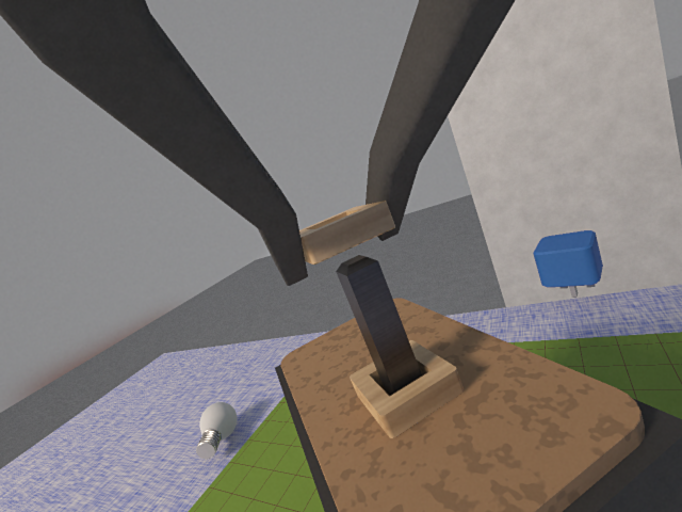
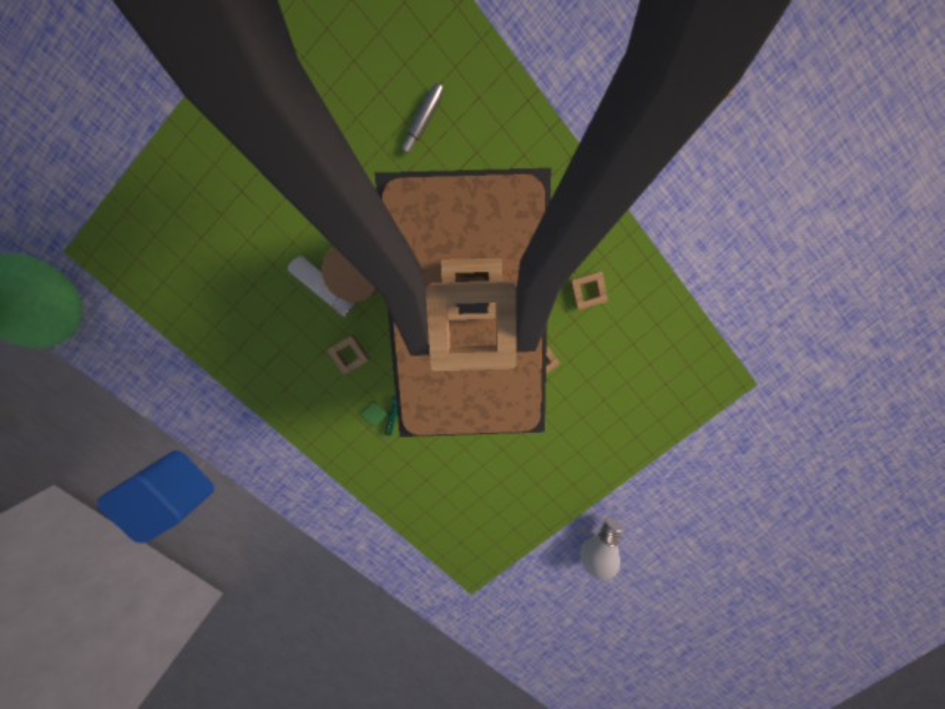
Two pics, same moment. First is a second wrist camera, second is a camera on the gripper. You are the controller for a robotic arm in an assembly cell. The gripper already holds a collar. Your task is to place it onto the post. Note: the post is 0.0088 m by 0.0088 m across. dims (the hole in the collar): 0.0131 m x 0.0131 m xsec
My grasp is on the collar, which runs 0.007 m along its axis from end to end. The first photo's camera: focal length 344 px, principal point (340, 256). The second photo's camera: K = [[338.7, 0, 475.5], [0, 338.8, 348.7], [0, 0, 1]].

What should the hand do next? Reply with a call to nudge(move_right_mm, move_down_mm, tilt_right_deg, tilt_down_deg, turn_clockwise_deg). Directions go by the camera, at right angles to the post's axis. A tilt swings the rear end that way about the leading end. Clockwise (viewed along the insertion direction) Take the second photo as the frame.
nudge(0.3, -6.1, 1, -2, 0)
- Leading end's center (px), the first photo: (341, 244)
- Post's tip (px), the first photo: (353, 259)
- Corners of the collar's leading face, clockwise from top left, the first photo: (295, 258), (362, 228), (397, 227), (313, 265)
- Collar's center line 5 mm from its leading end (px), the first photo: (335, 226)
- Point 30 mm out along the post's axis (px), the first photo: (307, 143)
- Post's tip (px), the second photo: (473, 299)
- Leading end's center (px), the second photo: (472, 323)
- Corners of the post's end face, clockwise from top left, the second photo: (463, 290), (481, 290), (482, 308), (464, 308)
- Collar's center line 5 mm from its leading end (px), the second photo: (472, 326)
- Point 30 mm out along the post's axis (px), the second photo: (474, 316)
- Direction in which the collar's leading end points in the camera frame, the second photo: [-0.01, -0.28, 0.96]
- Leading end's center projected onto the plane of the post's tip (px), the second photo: (472, 320)
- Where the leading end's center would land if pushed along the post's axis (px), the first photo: (347, 257)
